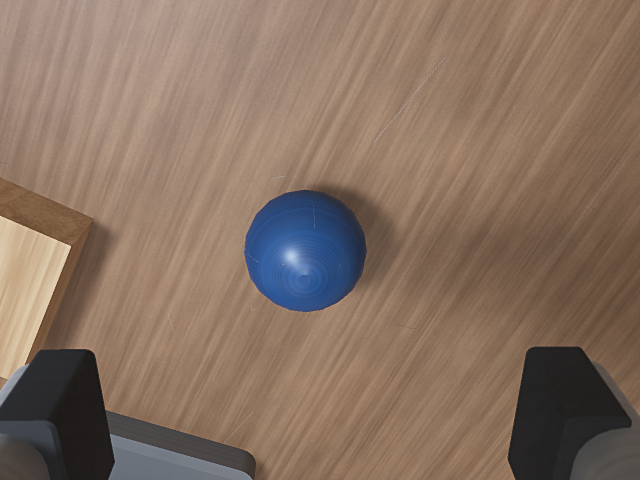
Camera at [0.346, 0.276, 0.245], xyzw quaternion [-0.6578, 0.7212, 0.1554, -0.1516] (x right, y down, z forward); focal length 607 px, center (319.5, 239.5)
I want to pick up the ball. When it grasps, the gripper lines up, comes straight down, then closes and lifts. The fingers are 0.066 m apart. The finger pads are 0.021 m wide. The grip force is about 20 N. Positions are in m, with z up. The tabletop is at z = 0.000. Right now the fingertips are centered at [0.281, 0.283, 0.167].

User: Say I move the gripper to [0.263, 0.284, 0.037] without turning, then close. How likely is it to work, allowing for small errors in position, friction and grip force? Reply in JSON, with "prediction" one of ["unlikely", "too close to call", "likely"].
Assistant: {"prediction": "too close to call"}
